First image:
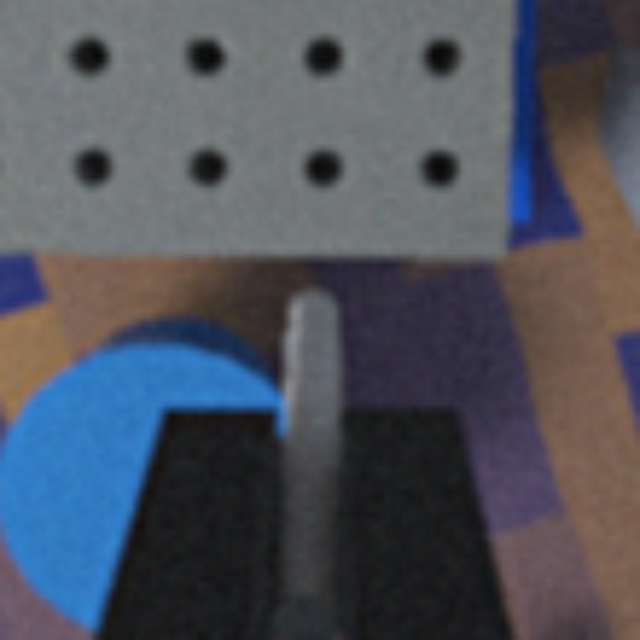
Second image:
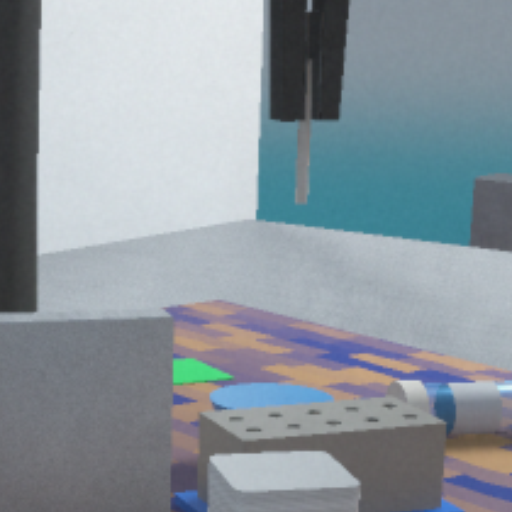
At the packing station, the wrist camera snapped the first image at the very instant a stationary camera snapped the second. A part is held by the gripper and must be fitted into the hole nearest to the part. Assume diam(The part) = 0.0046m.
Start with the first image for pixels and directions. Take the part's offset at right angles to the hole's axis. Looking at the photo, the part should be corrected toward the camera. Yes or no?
Yes
